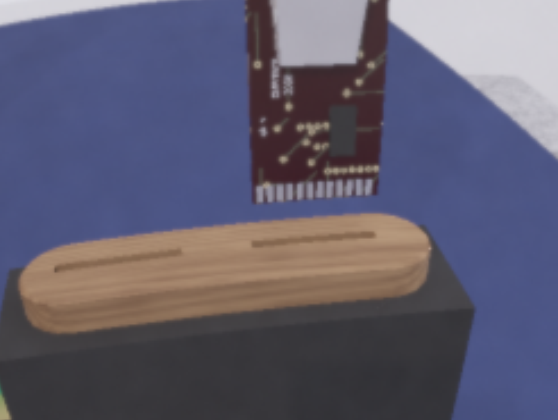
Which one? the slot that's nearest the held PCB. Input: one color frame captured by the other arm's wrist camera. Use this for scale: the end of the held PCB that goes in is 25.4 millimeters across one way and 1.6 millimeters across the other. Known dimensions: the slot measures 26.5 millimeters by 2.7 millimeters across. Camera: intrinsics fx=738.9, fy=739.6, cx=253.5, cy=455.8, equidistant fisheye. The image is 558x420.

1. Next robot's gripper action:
It's lined up and straight, so push it straight in.
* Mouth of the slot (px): x=314, y=238
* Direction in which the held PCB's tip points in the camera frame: [0.03, 0.67, 0.74]
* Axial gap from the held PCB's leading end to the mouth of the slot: 9.8 mm
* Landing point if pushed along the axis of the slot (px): x=314, y=238
